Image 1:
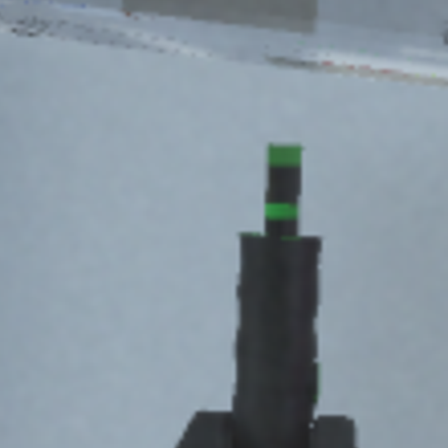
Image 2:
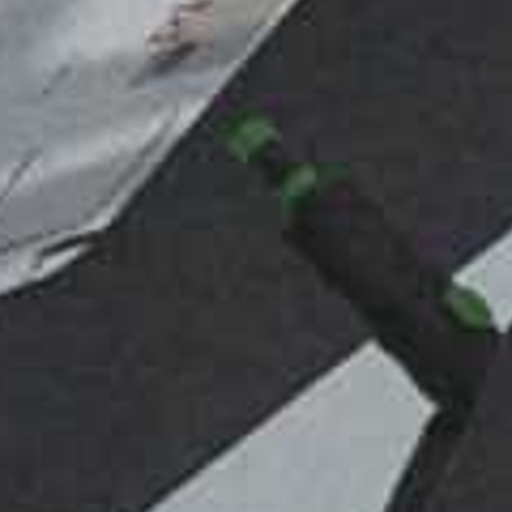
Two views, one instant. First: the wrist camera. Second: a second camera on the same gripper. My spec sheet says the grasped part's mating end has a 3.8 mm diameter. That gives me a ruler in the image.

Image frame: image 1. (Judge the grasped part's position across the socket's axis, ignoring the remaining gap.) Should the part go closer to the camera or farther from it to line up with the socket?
Closer

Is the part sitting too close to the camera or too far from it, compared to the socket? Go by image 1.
Too far
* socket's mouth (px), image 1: (295, 62)
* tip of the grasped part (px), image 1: (285, 144)
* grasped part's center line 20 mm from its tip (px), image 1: (277, 323)
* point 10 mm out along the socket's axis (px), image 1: (286, 153)
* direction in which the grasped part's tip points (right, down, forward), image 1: [0.06, -0.99, -0.11]
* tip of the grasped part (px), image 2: (246, 131)
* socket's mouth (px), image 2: (175, 57)
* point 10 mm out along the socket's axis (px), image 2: (245, 139)
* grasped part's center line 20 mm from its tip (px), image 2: (392, 287)
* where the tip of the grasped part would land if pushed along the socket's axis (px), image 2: (183, 58)
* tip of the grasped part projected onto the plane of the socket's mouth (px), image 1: (293, 62)

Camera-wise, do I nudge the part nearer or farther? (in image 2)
nearer

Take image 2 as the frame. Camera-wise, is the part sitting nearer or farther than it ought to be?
farther
